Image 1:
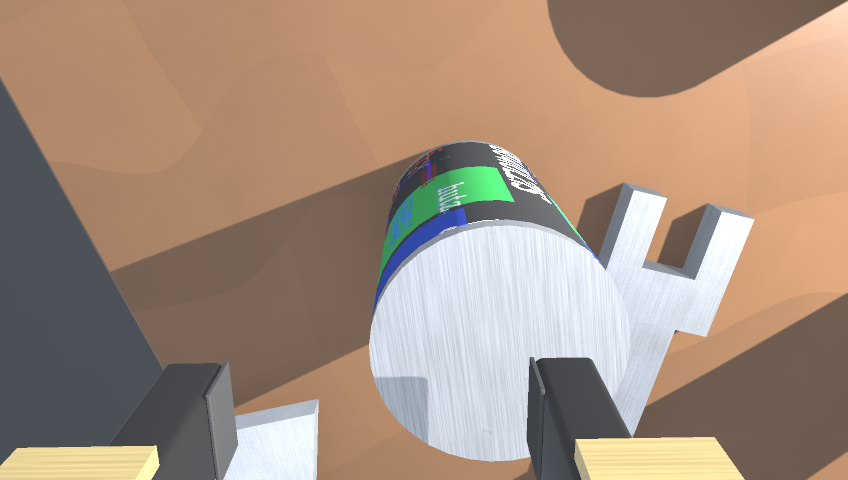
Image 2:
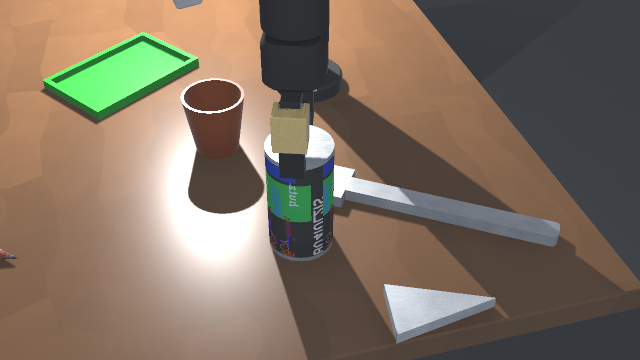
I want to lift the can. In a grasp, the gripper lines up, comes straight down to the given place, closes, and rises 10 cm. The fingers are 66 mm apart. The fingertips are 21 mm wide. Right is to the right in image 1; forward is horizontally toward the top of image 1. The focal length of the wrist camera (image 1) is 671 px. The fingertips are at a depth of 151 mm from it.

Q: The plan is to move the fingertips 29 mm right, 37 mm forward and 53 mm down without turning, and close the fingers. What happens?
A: It slips out as the fingers close.

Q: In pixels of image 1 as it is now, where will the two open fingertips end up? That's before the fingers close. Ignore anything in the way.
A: (376, 186) and (608, 182)

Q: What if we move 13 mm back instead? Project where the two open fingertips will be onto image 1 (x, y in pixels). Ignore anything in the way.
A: (237, 451) and (523, 447)

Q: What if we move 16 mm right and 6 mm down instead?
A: (310, 389) and (593, 384)

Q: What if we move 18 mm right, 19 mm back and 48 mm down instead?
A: (339, 372) and (558, 368)

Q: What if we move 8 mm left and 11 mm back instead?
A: (204, 447) and (492, 443)

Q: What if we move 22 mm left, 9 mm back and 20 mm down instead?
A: (172, 392) and (429, 388)

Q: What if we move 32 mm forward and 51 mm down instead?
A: (271, 207) and (505, 203)

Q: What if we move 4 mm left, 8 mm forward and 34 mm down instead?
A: (249, 309) and (495, 305)
